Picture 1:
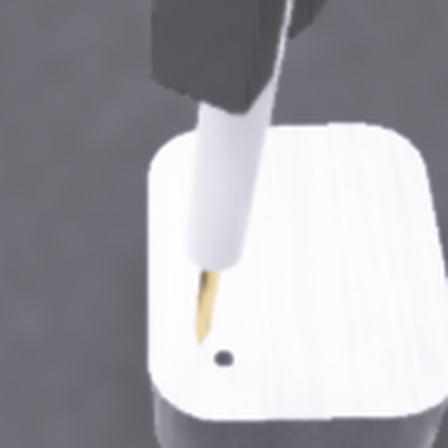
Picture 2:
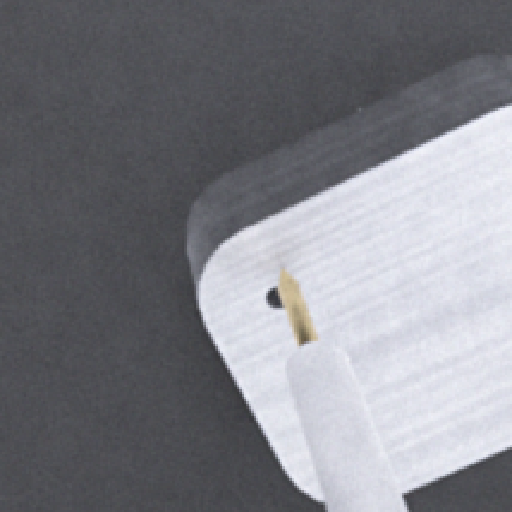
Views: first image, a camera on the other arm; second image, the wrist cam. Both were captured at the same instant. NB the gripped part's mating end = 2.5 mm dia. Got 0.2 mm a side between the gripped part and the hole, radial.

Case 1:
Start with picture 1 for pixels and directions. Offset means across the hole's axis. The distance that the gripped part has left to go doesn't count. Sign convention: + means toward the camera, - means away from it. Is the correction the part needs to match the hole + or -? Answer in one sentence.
The correction is +.

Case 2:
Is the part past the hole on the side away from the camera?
Yes

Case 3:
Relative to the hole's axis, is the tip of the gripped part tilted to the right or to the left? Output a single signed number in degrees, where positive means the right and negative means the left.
-5

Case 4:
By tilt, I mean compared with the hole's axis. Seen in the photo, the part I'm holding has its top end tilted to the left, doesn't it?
No

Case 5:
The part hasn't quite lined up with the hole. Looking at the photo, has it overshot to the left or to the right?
It has overshot to the left.
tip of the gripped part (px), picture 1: [199, 345]
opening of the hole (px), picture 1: [224, 358]
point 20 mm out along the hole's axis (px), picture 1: [226, 252]
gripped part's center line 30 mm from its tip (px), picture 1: [225, 172]
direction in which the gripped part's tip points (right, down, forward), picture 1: [-0.05, 0.52, 0.85]
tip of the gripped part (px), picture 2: [282, 269]
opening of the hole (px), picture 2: [278, 297]
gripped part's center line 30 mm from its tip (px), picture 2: [343, 443]
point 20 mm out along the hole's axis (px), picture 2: [308, 394]
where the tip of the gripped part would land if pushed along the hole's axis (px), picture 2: [282, 268]
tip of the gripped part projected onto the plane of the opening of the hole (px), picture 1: [199, 346]

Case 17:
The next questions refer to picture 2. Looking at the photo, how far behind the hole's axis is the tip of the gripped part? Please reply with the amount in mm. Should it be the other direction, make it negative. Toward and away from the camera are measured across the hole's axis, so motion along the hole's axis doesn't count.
-3

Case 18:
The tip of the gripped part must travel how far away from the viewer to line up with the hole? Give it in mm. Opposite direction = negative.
3
